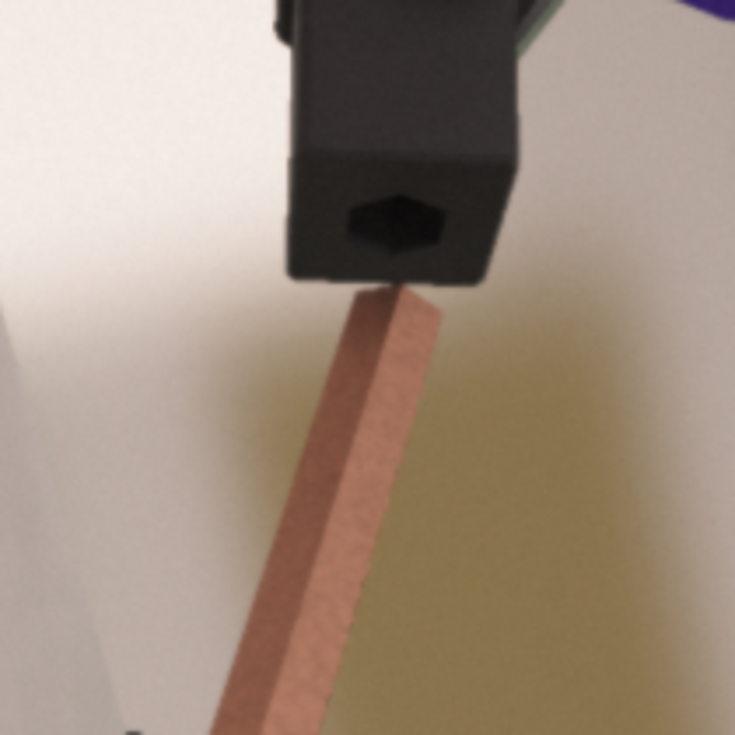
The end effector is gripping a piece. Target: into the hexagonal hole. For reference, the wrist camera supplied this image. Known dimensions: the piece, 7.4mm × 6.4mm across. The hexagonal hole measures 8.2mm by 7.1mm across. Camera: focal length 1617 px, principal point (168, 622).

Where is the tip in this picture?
(396, 317)

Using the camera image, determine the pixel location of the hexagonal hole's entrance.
(395, 226)

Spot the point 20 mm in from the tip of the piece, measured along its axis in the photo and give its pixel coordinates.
(324, 545)

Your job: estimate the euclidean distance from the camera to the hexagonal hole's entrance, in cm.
12.3 cm

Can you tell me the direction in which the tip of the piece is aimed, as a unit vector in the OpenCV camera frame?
[0.30, -0.85, 0.44]

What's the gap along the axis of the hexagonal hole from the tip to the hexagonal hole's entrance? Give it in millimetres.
7.1 mm

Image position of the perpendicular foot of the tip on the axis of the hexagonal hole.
(395, 311)

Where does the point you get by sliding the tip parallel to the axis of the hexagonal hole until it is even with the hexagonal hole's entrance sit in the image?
(396, 232)

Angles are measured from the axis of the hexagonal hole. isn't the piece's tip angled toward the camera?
no

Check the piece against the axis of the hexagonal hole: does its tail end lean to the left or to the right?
Left

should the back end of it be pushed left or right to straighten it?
right

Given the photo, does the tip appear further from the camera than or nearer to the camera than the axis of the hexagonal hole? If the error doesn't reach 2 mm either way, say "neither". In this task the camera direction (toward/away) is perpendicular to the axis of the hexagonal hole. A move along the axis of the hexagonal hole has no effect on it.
neither

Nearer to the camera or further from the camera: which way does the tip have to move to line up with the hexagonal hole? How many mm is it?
0.9 mm nearer
